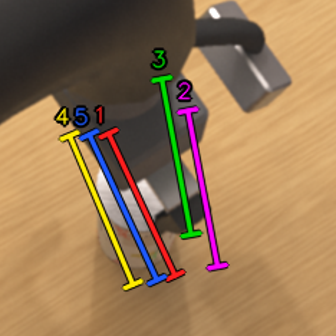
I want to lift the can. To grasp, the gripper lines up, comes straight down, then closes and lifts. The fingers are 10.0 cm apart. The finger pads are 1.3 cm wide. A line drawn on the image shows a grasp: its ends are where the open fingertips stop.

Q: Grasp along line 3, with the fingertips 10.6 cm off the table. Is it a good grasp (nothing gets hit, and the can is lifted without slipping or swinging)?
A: No.
